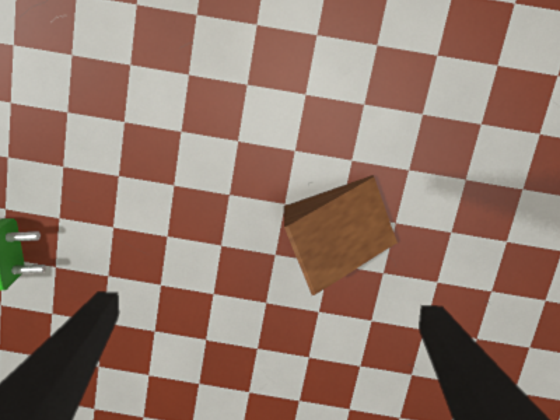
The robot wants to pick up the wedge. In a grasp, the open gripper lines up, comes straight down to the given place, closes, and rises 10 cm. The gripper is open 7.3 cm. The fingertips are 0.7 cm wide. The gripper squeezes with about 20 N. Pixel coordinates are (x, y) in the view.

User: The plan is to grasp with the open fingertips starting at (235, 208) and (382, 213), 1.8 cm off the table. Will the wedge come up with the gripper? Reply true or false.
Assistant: false
